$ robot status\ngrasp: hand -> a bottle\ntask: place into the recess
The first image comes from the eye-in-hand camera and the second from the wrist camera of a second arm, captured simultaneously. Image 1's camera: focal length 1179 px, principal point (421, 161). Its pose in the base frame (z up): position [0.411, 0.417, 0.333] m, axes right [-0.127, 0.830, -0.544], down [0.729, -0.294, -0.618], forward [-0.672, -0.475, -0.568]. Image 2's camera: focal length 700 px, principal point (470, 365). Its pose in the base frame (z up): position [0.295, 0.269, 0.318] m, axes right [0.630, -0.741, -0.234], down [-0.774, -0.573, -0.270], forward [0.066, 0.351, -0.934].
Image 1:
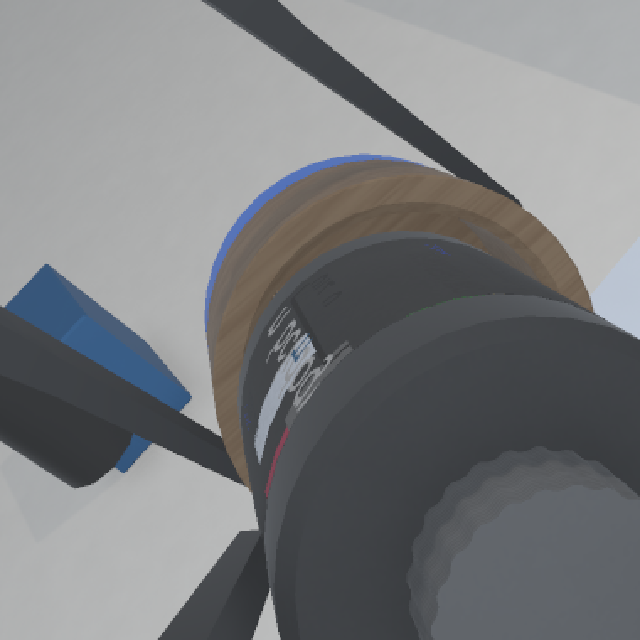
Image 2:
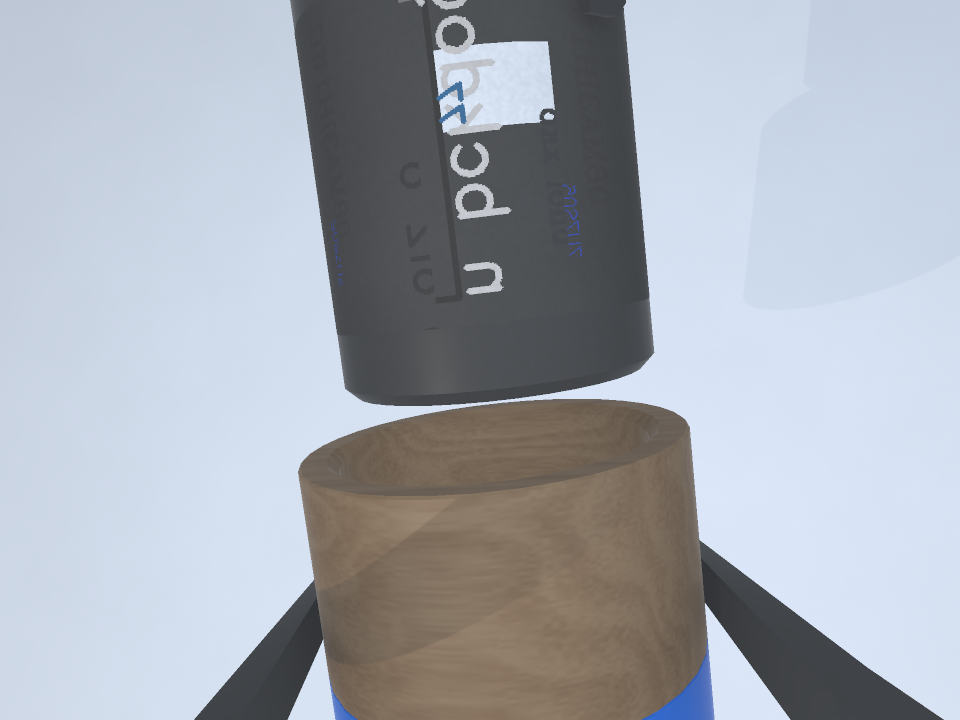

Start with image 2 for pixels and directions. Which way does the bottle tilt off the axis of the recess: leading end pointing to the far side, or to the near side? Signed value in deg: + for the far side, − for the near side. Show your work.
If it were straight, the bottle would be seen about 82° from end-on
It's seen about 82° from end-on
Its back end leans 82 - 82 = 0°
Final answer: 0
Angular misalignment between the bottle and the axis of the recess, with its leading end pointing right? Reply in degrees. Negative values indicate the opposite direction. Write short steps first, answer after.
Leading end at (498, 376)
50 mm back along its center line: (465, 89)
If it were straight, that would be at (465, 89)
The difference has a component of 0.0 px right
At about 5.83 px/mm, that's 0.0 / 5.83 = 0.0 mm
Its back end leans asin(0.0 / 50) = 0° that way
Final answer: 0
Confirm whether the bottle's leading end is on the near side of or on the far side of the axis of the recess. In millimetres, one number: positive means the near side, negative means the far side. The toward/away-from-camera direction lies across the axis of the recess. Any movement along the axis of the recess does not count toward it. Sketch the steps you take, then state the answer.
Image 2: leading end at (498, 376), recess at (491, 436)
Image 1: leading end at (399, 389), recess at (413, 371)
Let g be the gap along the axis, d the offset away from image 2's camera, and s the offset to the right in image 2
s ≈ 2.7 mm
In image 2 it looks 10.3 mm out along the axis: 0.98 g + 0.22 d = 10.3
In image 1 it looks 0.8 mm out along the axis: 0.31 g + 0.91 d + 0.28 s = 0.8
Solving: g = 11.4 mm, d = -3.8 mm
Final answer: 3.8
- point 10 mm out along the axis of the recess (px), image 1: (425, 385)
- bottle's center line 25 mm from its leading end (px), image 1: (431, 432)
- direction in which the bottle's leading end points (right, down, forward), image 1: [-0.20, -0.07, 0.98]
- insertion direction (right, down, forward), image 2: [0.12, 0.99, 0.11]
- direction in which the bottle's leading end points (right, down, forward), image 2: [0.12, 0.99, 0.11]
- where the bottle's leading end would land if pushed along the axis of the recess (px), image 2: (506, 439)
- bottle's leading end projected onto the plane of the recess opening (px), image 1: (387, 372)
